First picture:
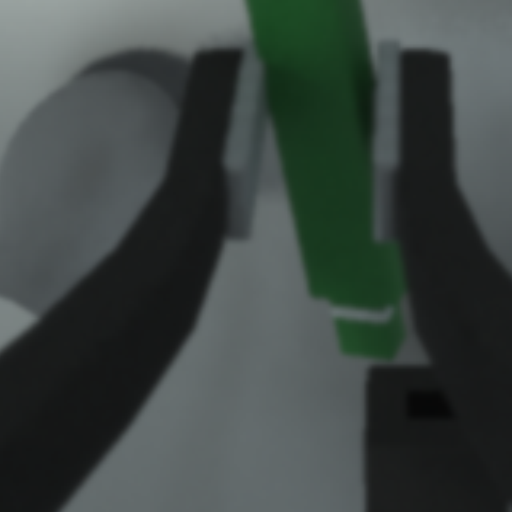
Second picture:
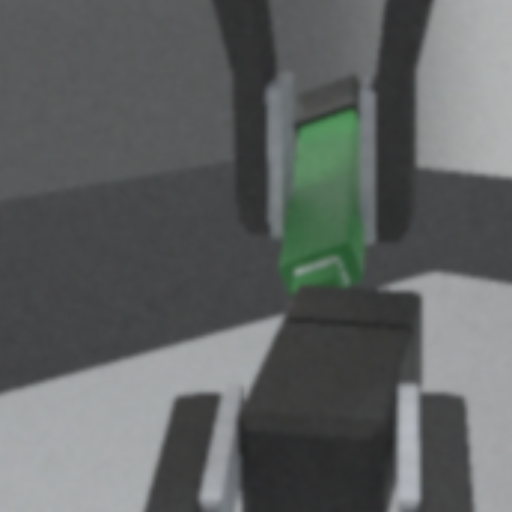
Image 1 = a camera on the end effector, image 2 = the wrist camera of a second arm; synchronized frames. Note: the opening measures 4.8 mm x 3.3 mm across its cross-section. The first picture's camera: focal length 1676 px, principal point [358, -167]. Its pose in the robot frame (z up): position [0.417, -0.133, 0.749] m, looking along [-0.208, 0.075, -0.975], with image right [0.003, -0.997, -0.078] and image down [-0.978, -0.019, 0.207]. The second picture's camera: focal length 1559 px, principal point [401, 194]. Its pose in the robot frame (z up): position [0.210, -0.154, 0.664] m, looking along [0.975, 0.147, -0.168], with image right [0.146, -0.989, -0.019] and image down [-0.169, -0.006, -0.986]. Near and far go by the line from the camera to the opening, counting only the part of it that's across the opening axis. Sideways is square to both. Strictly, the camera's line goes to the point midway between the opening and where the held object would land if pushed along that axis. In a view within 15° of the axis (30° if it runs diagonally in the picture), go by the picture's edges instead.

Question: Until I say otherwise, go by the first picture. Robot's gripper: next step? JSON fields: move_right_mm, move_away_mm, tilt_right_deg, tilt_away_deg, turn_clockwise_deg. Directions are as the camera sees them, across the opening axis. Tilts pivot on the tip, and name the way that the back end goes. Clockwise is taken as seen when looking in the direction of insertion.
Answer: {"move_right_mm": 4.9, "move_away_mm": 0.5, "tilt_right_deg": 9, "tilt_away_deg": -2, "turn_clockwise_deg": -20}
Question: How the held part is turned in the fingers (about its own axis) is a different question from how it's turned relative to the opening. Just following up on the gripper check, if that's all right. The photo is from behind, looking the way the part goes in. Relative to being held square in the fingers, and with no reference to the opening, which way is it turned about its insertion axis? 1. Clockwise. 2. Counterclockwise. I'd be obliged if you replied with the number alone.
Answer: 1
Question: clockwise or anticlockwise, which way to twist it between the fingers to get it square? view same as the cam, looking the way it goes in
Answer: anticlockwise
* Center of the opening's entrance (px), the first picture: [436, 404]
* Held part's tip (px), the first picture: [373, 345]
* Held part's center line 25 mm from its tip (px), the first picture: [317, 69]
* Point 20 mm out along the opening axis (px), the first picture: [437, 197]
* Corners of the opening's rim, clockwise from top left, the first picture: [406, 389], [465, 390], [467, 419], [406, 419]
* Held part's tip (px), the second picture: [319, 297]
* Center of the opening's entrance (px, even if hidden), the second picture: [360, 336]
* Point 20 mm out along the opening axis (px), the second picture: [392, 246]
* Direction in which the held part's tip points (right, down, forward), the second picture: [0.02, 0.34, -0.94]
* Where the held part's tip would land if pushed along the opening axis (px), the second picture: [306, 327]
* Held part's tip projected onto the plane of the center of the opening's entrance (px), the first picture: [374, 408]
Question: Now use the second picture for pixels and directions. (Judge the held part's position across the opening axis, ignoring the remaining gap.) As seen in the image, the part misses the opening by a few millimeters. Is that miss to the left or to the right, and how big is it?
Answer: To the left, 4.8 mm
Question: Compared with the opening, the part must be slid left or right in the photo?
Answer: Right
